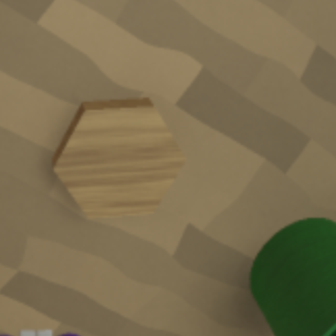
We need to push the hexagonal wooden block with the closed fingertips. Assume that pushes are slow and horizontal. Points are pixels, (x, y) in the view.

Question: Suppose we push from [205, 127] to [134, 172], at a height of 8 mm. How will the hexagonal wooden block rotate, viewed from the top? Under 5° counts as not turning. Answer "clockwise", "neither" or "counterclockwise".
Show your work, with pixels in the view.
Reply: In the view, it goes mostly left.
The center of mass is at [118, 159].
The push's line passes below the center of mass.
Pushing left, below the center of mass, turns it clockwise.
Answer: clockwise
